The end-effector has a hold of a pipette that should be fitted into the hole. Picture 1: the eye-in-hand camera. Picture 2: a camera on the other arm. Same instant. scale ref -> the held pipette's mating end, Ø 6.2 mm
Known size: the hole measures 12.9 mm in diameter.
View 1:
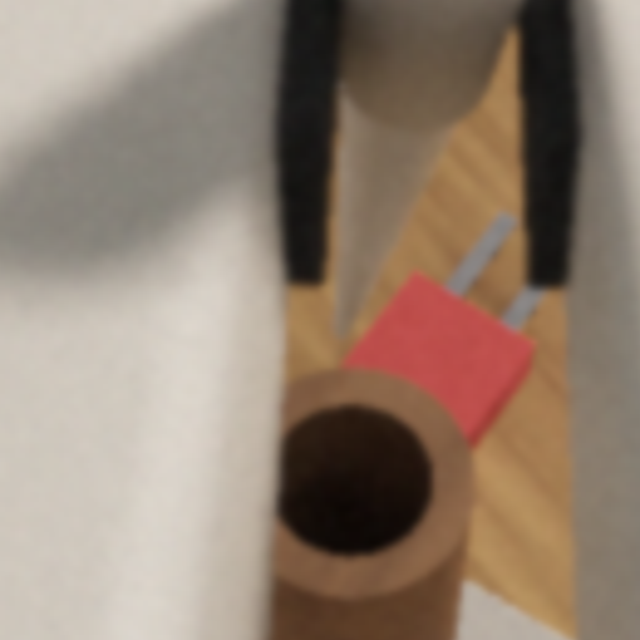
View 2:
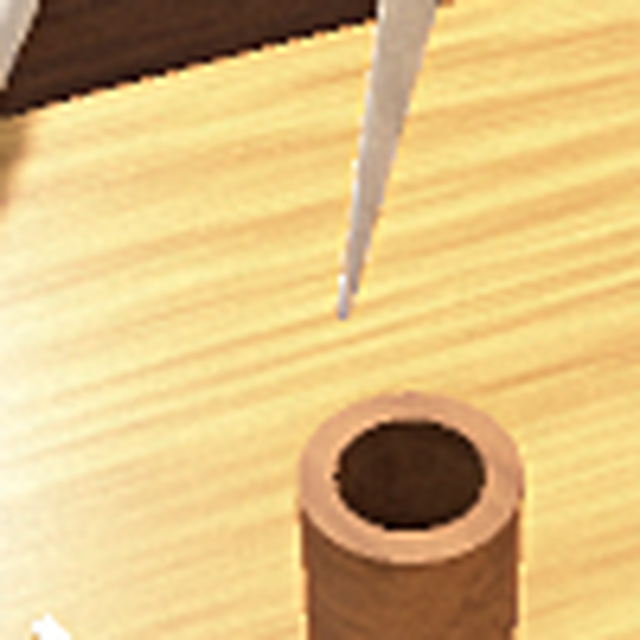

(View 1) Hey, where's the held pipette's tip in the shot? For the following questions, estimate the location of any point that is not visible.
(341, 330)
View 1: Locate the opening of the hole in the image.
(350, 479)
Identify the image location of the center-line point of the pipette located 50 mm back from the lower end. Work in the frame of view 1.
(409, 77)
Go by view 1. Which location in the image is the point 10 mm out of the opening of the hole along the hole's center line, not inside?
(348, 436)
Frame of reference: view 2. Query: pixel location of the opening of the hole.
(410, 474)
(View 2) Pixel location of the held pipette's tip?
(343, 315)
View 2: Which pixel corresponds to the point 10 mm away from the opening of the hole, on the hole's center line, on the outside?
(409, 392)
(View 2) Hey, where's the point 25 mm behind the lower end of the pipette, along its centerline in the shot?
(396, 59)
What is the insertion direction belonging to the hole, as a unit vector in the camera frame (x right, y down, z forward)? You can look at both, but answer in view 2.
[0.02, 0.63, 0.78]
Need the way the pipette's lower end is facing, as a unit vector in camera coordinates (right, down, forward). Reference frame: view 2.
[-0.16, 0.65, 0.74]
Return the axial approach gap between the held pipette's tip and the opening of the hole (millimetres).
17.8 mm
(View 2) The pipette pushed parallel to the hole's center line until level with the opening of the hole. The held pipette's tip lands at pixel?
(349, 465)
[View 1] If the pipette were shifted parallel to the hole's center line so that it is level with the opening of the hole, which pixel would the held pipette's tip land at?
(346, 418)
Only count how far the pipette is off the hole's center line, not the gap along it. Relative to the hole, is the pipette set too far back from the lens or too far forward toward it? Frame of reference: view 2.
Too far back from the lens, 1.1 mm.
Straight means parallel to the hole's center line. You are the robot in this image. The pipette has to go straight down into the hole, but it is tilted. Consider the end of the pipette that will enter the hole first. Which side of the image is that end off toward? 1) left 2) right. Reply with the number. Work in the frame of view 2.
1
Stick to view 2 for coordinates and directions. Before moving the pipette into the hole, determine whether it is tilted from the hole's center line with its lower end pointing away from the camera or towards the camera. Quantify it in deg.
Towards, 2°
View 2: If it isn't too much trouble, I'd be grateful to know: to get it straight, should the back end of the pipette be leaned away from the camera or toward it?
Toward
